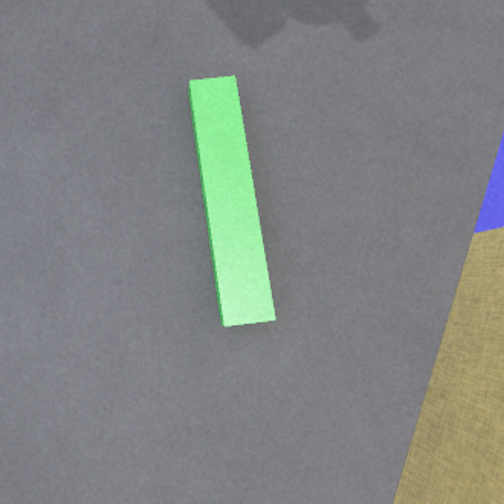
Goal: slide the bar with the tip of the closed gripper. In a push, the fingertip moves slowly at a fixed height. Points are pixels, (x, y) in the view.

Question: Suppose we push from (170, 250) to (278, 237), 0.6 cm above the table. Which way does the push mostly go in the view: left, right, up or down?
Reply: right

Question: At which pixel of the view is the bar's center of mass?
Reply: (228, 196)

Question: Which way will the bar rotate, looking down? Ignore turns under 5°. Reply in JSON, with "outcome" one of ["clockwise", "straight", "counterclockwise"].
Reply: {"outcome": "counterclockwise"}
